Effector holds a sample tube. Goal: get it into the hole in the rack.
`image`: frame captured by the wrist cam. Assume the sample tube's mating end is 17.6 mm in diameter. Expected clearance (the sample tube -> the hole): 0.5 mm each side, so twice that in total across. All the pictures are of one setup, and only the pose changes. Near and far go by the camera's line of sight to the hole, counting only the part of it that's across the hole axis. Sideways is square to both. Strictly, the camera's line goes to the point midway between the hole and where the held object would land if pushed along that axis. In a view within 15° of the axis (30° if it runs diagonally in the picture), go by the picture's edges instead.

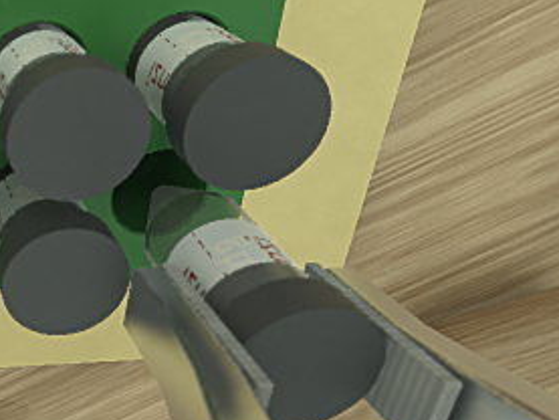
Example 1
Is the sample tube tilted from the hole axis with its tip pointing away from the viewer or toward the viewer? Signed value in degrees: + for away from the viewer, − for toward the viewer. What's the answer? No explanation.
0
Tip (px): [162, 195]
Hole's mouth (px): [160, 194]
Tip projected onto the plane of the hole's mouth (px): [159, 192]

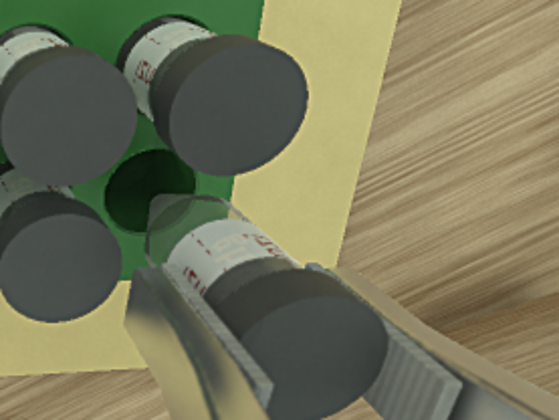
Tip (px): [161, 204]
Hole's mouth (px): [151, 193]
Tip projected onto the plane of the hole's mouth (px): [150, 192]

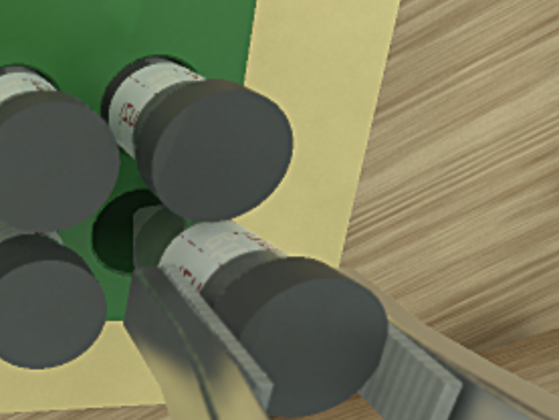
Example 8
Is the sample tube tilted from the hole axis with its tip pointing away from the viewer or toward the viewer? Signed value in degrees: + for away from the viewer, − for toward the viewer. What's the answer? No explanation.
1
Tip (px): [143, 217]
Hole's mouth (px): [138, 233]
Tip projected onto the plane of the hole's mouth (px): [143, 217]

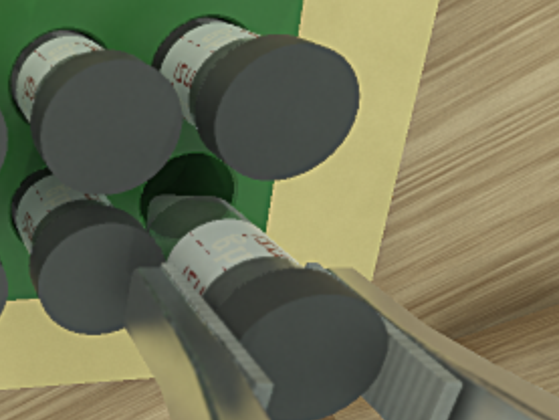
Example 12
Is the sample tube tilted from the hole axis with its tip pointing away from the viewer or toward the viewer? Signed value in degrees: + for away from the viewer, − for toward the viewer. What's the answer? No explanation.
0
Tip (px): [159, 205]
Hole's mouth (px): [188, 198]
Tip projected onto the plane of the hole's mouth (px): [156, 202]

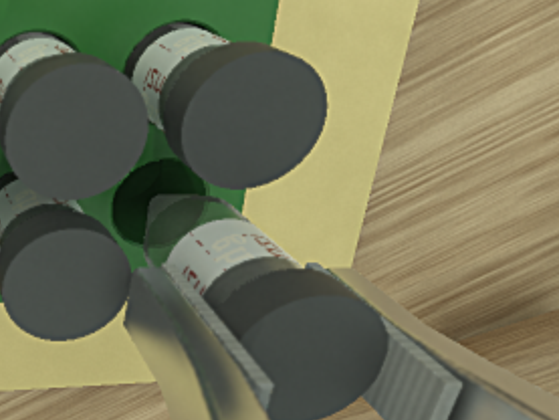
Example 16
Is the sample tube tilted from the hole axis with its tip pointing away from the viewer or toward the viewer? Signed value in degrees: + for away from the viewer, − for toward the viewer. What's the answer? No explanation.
0
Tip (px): [159, 204]
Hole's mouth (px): [159, 204]
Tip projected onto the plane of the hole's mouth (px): [159, 204]

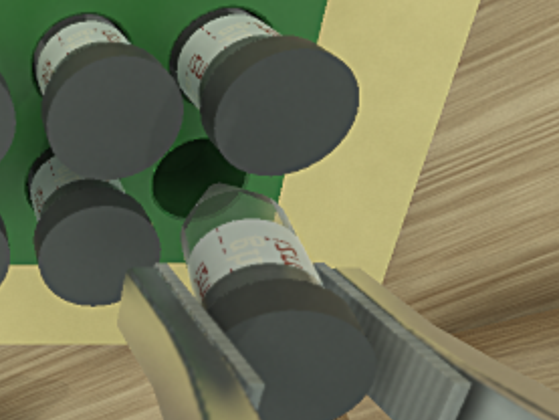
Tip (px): [218, 193]
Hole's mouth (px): [199, 180]
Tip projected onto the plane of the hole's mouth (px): [202, 171]

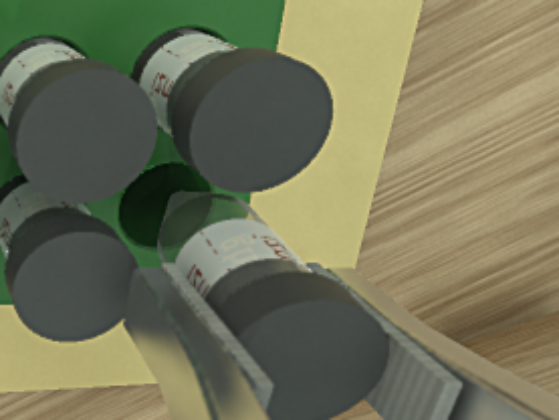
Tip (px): [180, 201]
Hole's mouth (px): [166, 207]
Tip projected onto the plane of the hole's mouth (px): [176, 197]

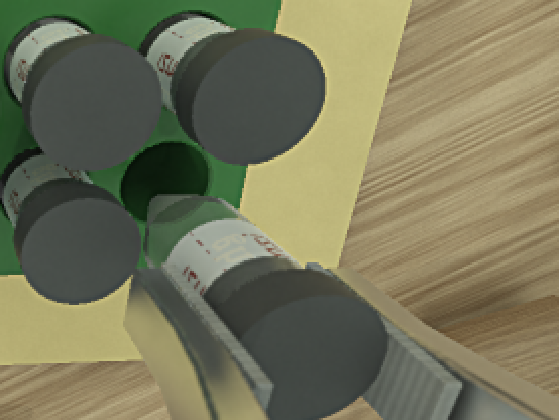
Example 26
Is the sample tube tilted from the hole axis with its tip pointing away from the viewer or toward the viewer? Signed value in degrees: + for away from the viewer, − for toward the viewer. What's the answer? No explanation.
0
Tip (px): [159, 204]
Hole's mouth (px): [165, 184]
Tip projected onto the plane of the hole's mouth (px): [140, 184]
